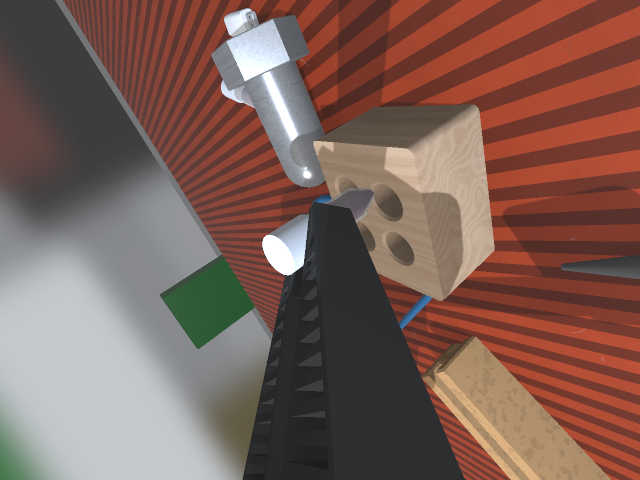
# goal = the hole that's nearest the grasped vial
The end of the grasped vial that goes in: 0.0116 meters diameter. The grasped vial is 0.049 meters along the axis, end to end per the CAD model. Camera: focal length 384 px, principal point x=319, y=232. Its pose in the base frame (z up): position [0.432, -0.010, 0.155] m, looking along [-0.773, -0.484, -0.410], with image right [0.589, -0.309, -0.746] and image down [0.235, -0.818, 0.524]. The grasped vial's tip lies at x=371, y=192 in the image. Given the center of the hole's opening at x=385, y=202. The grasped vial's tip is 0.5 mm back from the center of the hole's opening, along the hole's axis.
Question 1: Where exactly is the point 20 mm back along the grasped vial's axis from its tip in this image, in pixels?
x=339, y=214

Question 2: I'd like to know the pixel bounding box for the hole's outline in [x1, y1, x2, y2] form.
[371, 185, 400, 219]

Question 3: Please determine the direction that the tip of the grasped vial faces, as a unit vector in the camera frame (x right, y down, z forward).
[0.66, -0.45, 0.60]

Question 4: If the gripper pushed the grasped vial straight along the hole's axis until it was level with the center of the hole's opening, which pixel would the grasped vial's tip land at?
x=372, y=191

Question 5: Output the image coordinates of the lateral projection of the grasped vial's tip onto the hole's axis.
x=384, y=203

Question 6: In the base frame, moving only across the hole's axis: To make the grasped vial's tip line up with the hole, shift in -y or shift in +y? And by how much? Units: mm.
-y, 4 mm

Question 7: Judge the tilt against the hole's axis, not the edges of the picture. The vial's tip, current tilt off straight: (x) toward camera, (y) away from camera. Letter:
y

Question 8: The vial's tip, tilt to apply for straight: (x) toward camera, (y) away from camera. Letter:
x

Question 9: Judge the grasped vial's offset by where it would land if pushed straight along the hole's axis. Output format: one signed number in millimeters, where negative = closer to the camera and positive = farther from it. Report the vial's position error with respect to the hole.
3

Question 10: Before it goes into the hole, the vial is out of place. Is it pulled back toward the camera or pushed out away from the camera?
Pushed out

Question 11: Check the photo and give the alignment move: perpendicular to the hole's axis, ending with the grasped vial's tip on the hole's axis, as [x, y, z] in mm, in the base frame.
[5.6, -3.7, 0.0]

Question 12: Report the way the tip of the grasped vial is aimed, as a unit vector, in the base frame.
[-0.19, -0.13, -0.97]
